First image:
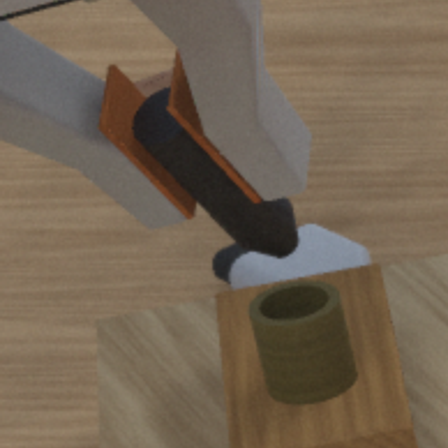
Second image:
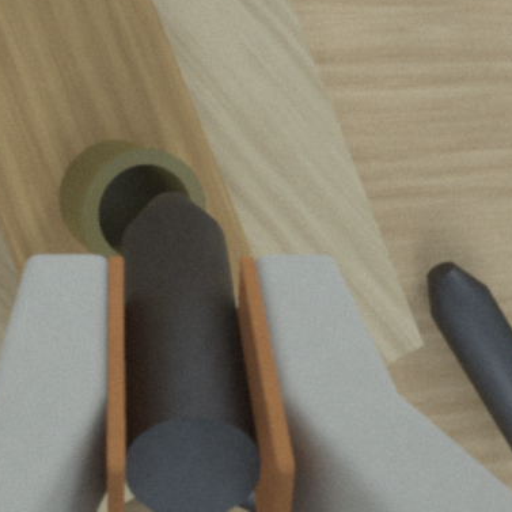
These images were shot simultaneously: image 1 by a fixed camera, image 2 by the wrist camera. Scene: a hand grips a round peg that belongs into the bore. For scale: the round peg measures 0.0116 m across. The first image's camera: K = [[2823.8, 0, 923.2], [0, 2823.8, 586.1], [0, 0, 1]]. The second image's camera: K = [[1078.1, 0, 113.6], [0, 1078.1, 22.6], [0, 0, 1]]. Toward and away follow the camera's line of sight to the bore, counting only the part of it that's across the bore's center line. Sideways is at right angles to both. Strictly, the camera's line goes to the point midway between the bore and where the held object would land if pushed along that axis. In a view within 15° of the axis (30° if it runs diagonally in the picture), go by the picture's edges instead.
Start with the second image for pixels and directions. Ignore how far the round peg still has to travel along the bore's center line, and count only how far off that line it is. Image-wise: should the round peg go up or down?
Down

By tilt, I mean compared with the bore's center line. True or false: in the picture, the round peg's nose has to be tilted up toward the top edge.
False
